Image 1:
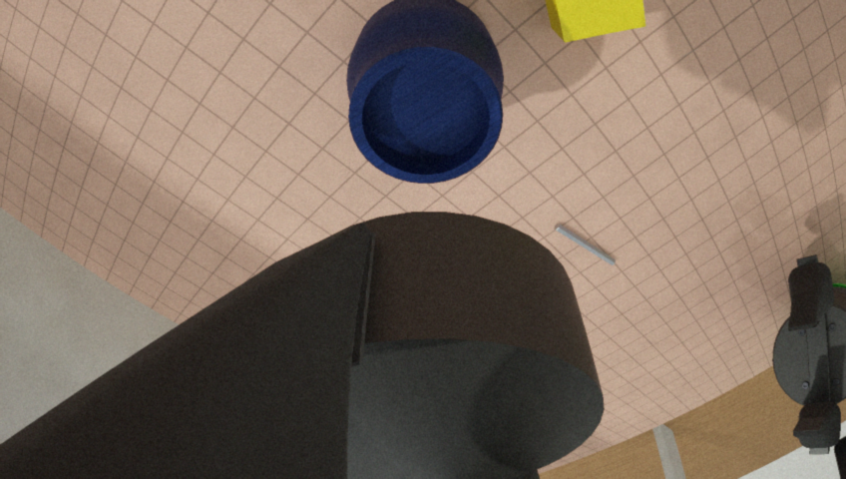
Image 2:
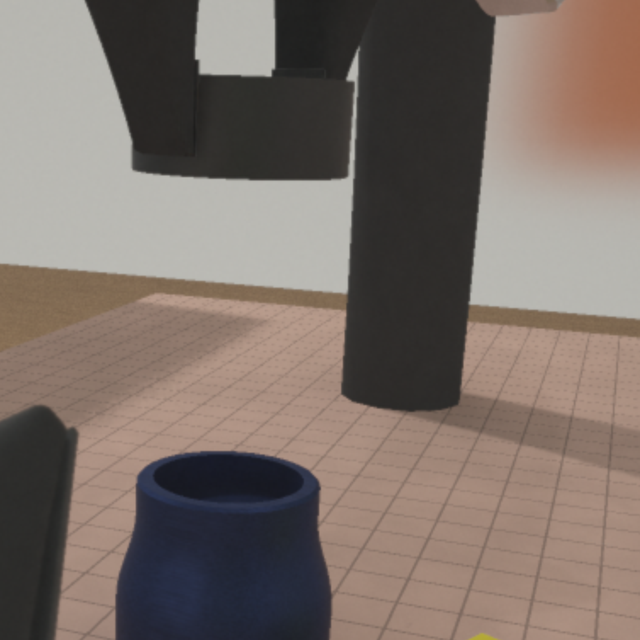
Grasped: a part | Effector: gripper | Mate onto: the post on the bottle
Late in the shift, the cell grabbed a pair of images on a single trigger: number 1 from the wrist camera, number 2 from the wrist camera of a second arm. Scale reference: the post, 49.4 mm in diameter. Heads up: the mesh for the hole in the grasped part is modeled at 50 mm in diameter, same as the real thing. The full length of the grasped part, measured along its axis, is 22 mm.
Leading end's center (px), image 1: (428, 326)
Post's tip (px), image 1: (425, 121)
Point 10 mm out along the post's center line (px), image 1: (426, 136)
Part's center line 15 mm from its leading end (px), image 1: (429, 399)
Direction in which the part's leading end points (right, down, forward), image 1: [0.00, -0.67, 0.75]
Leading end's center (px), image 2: (239, 173)
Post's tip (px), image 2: (228, 477)
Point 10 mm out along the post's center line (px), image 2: (229, 441)
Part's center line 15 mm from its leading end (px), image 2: (242, 109)
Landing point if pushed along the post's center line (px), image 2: (227, 477)
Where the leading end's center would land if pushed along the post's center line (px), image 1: (425, 122)
